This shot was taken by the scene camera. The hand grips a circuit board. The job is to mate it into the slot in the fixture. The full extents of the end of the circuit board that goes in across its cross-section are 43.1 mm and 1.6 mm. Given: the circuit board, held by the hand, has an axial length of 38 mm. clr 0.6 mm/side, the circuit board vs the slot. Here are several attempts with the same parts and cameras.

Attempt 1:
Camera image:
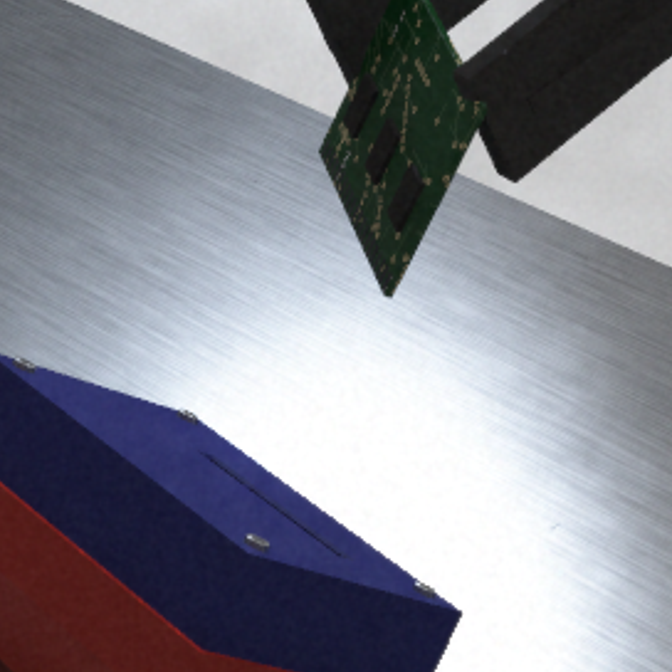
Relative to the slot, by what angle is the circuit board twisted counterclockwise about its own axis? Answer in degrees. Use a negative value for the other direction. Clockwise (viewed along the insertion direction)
-12.1

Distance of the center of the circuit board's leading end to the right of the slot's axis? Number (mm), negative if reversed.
-8.5
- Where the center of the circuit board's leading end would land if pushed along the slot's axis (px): [226, 491]
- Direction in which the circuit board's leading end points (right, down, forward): [-0.44, 0.76, 0.48]

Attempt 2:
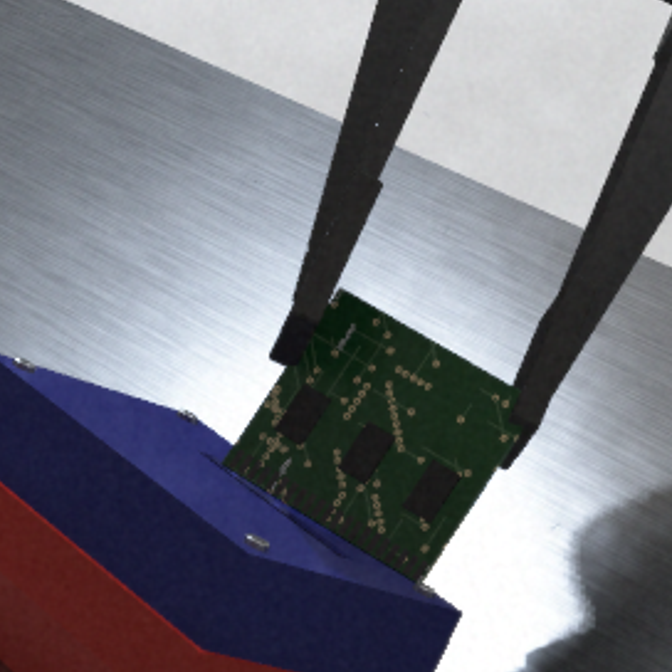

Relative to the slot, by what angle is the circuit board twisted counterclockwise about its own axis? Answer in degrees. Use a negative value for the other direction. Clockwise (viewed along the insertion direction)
25.1

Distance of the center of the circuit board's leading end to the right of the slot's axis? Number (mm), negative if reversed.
8.5
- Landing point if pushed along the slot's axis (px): [317, 529]
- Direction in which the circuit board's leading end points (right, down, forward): [-0.54, 0.83, -0.14]

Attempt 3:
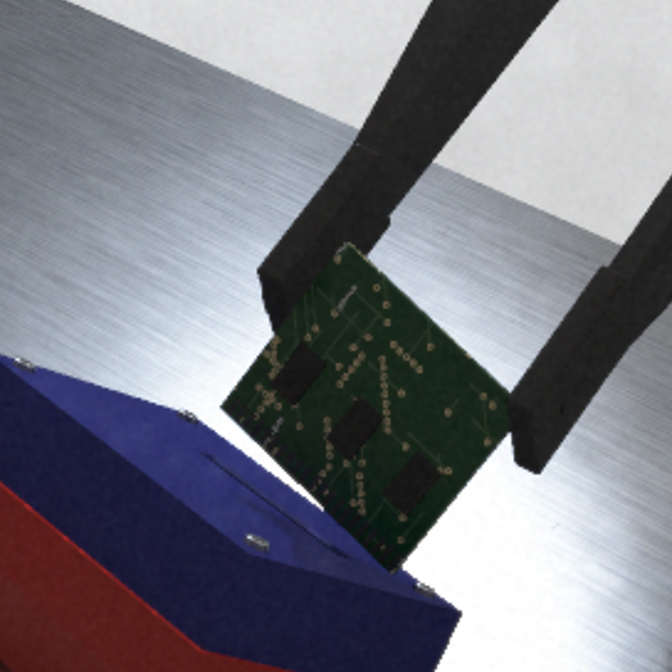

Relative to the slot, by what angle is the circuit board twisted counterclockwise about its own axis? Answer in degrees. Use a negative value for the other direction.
27.2

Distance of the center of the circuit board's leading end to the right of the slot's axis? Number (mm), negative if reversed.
3.9
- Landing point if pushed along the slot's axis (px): [292, 520]
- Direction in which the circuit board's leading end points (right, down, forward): [-0.61, 0.74, 0.30]

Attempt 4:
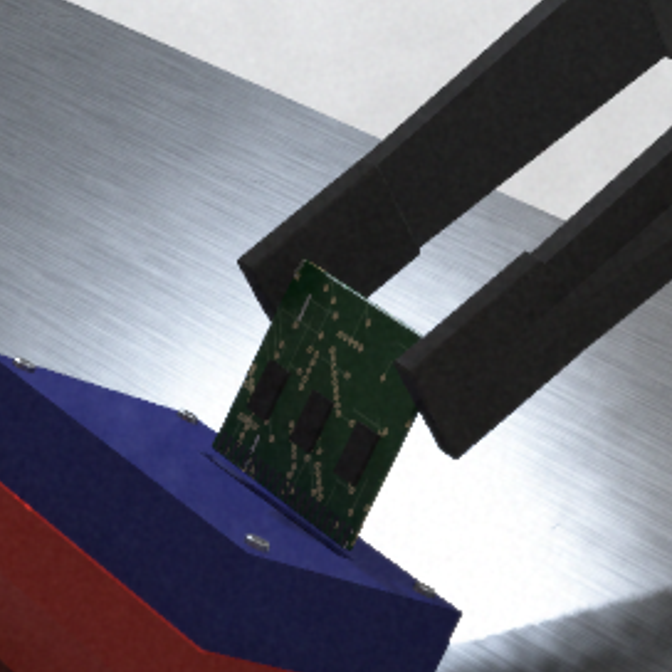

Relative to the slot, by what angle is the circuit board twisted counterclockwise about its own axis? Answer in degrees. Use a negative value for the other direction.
0.0

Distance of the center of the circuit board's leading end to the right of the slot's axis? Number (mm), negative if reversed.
0.2
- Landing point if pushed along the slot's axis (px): [275, 505]
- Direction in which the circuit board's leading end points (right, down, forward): [-0.45, 0.89, 0.13]

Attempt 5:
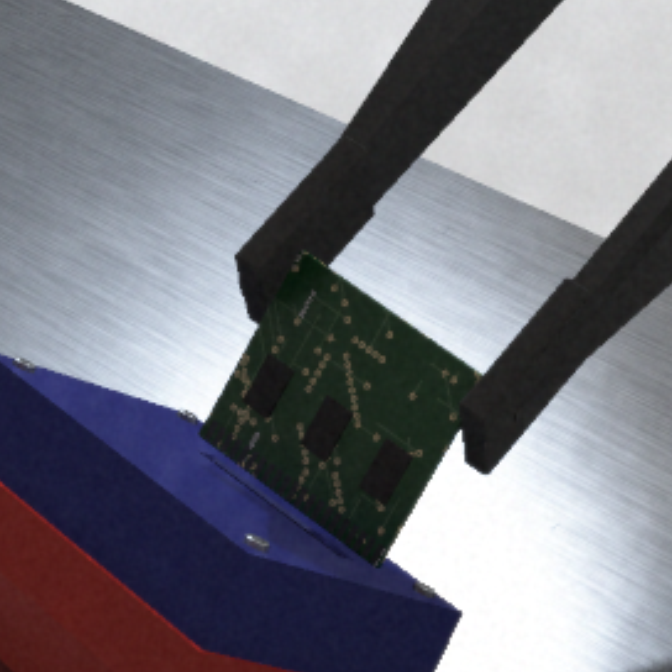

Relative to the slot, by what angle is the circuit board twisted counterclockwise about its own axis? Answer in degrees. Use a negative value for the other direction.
19.4

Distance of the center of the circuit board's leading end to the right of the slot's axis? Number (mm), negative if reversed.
1.7
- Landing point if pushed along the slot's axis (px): [281, 512]
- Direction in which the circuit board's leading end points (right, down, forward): [-0.50, 0.85, 0.19]

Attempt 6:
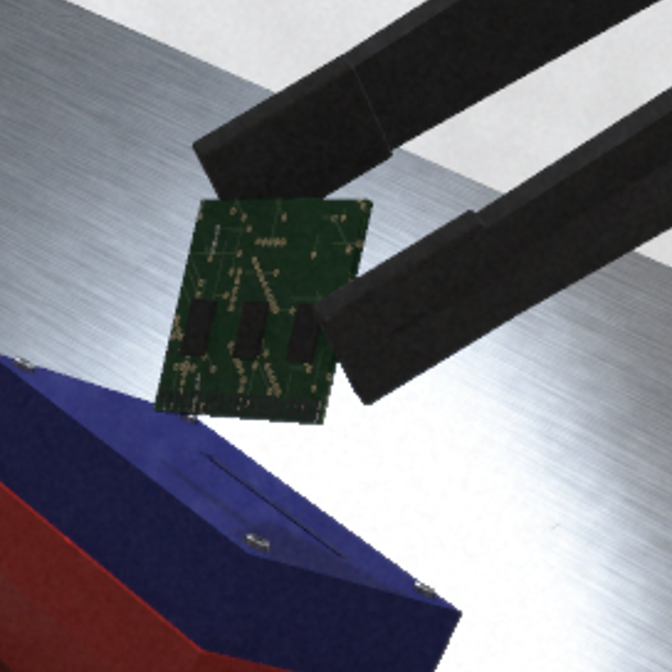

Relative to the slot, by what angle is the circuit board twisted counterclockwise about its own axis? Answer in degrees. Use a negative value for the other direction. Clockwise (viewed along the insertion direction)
-0.9

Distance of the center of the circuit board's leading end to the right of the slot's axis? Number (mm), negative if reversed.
-12.3
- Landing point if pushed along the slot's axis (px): [200, 492]
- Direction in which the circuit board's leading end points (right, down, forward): [-0.20, 0.97, -0.11]

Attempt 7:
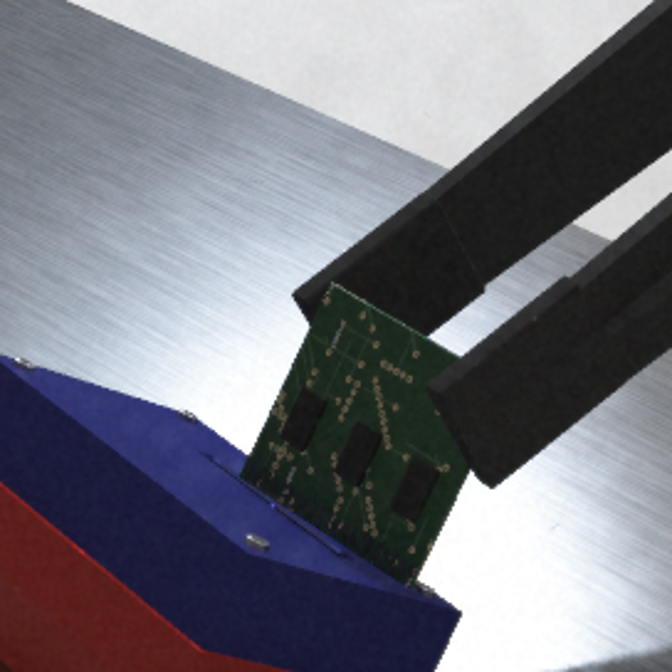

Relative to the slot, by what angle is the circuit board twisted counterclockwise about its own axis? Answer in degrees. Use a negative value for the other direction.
10.0

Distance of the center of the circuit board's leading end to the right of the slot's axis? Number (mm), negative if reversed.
9.6
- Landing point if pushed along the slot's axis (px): [320, 538]
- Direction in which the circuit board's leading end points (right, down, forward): [-0.44, 0.89, 0.13]

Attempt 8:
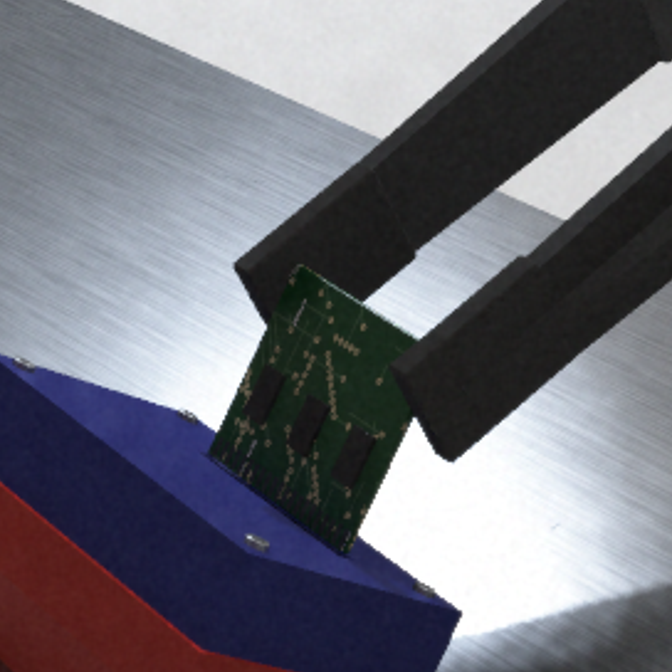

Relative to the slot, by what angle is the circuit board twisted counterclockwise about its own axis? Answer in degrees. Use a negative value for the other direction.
0.0

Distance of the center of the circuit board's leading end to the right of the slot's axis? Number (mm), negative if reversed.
0.0
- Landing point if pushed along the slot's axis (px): [274, 504]
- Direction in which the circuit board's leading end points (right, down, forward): [-0.44, 0.89, 0.13]
